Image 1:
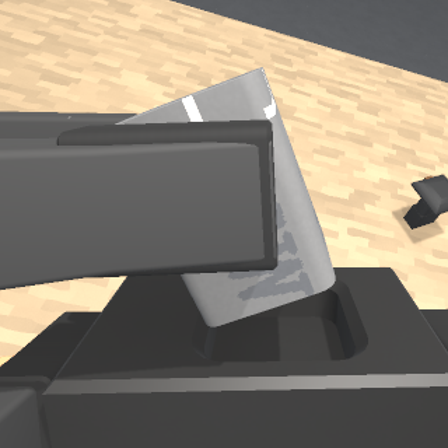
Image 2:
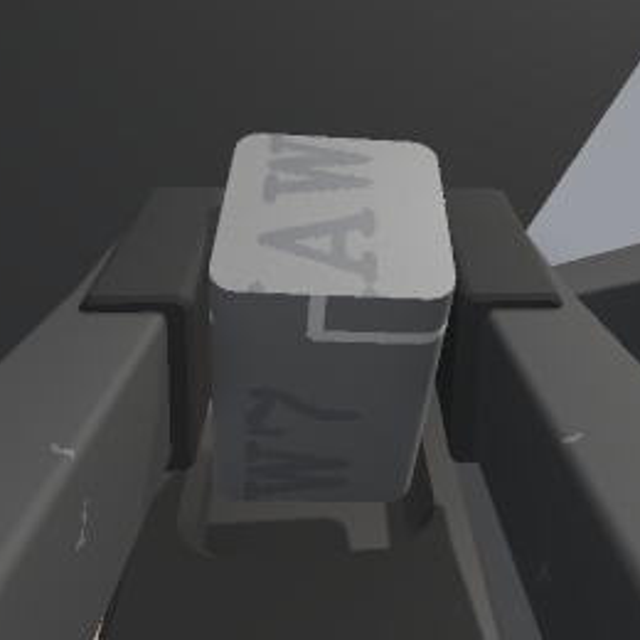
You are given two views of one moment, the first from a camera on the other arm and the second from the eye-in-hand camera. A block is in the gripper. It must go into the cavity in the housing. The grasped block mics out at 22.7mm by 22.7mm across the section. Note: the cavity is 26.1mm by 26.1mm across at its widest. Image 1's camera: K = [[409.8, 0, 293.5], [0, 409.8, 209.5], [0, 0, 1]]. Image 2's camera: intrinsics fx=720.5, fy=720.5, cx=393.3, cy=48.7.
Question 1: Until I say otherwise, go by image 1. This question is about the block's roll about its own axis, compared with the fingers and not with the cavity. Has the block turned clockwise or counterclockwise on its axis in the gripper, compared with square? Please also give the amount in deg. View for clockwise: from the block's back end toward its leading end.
Clockwise, 1°

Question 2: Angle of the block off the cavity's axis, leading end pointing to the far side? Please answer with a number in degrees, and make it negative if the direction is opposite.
3

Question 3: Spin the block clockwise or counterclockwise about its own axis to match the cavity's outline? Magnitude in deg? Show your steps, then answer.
Across its leading end, its midline runs from [213, 293] to [329, 253]
Matched to the cavity, that would run from [213, 294] to [328, 253]
So it's rolled about 1° clockwise
Final answer: Counterclockwise, 1°
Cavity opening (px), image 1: [279, 310]
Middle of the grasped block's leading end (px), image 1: [270, 273]
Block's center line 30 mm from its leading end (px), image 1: [203, 117]
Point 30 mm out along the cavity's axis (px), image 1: [282, 154]
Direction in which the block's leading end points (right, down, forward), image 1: [0.34, 0.88, 0.34]
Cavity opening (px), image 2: [309, 454]
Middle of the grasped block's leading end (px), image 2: [316, 407]
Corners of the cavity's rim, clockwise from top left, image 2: [220, 393], [398, 387], [423, 531], [188, 544]
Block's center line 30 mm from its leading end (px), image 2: [333, 233]
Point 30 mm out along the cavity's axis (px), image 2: [313, 235]
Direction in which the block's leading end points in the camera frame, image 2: [-0.11, 0.86, 0.50]
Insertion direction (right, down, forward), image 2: [-0.03, 0.99, 0.16]
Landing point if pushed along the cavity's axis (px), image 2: [315, 464]
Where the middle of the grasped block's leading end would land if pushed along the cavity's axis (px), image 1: [269, 312]
